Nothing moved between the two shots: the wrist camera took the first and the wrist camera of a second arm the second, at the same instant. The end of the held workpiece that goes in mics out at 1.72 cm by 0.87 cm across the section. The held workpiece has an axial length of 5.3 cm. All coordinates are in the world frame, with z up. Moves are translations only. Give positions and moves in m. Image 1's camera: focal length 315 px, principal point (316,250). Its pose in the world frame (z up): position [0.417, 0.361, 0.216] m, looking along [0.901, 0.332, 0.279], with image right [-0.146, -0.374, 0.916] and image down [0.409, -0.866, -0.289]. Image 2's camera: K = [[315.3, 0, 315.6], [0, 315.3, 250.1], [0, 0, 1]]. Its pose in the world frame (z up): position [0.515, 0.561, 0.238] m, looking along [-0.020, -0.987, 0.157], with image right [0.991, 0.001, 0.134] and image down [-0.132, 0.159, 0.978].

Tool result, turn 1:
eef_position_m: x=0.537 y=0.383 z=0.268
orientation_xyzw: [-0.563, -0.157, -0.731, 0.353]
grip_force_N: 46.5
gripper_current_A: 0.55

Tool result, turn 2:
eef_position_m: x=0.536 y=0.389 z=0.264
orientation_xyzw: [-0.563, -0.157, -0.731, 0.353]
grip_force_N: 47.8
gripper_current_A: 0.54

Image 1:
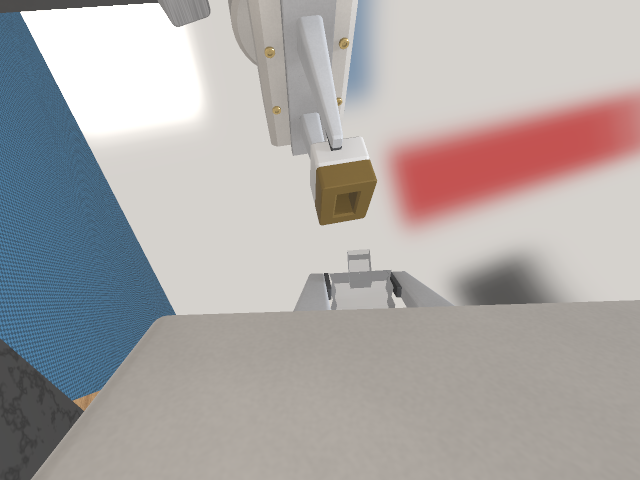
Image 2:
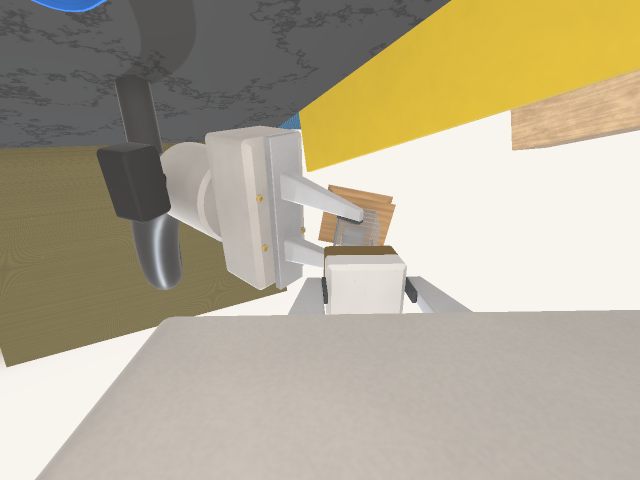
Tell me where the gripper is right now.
x=0.536 y=0.389 z=0.264
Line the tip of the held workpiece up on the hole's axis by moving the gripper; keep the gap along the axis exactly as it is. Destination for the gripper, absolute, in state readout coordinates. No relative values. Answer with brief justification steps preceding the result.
Now at x=0.536 y=0.389 z=0.264
Move by x=-0.003 y=0.000 z=0.000
x: 0.536 - 0.003 = 0.533
y: 0.389 + 0.000 = 0.389
z: 0.264 + 0.000 = 0.264
=> x=0.533 y=0.389 z=0.264
